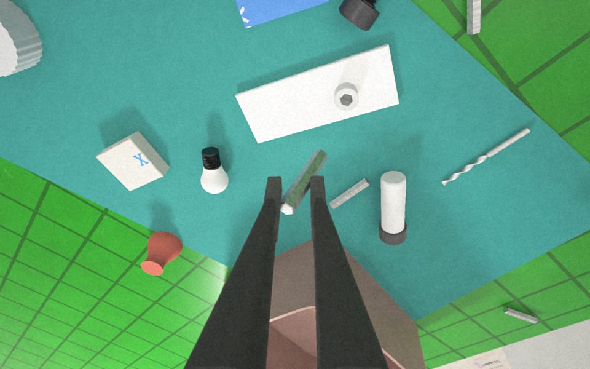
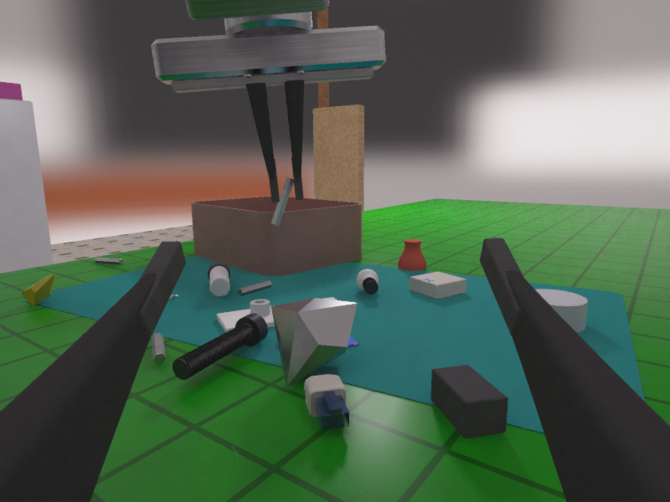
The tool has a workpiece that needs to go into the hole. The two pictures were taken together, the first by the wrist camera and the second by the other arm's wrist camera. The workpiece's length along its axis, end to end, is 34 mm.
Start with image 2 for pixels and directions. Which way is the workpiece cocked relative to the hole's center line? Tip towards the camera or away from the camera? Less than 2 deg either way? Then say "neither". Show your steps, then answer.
If it were straight, the workpiece would be seen about 82° from end-on
It's seen about 90° from end-on
Its tail end leans 90 - 82 = 8° away from the camera, so its tip points towards the camera
Final answer: towards
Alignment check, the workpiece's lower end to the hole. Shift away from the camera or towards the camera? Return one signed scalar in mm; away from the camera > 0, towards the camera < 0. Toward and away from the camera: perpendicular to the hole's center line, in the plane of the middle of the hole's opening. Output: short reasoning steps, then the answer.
Image 2: tip at (274, 225), hole at (259, 301)
Image 1: tip at (321, 154), hole at (346, 100)
Let g be the gap along the axis, d the offset away from image 2's camera, and s the offset to the right in image 2
s ≈ 12.5 mm
In image 2 it looks 52.9 mm out along the axis: 0.96 g + 0.3 d - 0.01 s = 52.9
In image 1 it looks 21.7 mm out along the axis: 0.37 g + 0.93 d - 0.1 s = 21.7
Solving: g = 54.3 mm, d = 3.1 mm
Final answer: -3.1
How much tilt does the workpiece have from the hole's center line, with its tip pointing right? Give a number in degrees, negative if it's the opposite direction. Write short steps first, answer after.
Tip at (274, 225)
30 mm back along its center line: (288, 184)
If it were straight, that would be at (273, 182)
The difference has a component of 15.2 px right
At about 1.45 px/mm, that's 15.2 / 1.45 = 10.5 mm
Its tail end leans asin(10.5 / 30) = 20° that way, so its tip points left
Final answer: -20
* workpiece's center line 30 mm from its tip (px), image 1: (290, 201)
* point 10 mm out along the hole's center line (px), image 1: (347, 106)
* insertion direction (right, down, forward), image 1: [0.09, -0.59, 0.80]
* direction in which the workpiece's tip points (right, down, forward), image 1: [0.43, -0.64, 0.64]
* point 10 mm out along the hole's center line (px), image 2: (259, 288)
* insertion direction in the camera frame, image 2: [0.01, 0.98, 0.19]
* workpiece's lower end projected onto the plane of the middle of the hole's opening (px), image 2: (277, 299)
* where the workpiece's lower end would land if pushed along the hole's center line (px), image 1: (324, 106)
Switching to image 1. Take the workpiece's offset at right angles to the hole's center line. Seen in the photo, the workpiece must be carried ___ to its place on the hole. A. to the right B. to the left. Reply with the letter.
A
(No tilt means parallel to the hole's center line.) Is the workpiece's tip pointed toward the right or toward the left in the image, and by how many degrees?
Toward the right, 21°
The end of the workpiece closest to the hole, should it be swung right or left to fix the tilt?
It should be swung left.
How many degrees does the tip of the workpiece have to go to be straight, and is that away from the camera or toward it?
7°, away from the camera
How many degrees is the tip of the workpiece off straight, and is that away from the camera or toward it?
7°, toward the camera
